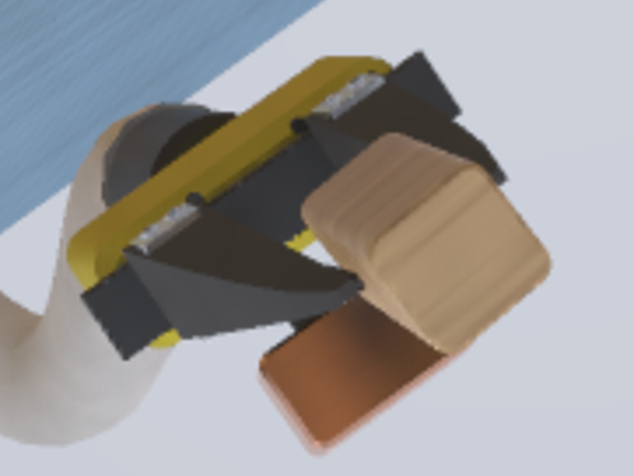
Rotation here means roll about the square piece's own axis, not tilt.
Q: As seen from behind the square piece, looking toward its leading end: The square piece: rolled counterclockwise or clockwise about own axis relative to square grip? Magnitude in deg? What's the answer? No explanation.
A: Clockwise, 4°

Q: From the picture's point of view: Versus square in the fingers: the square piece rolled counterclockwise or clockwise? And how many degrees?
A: Counterclockwise, 4°

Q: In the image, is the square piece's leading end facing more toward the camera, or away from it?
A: Toward
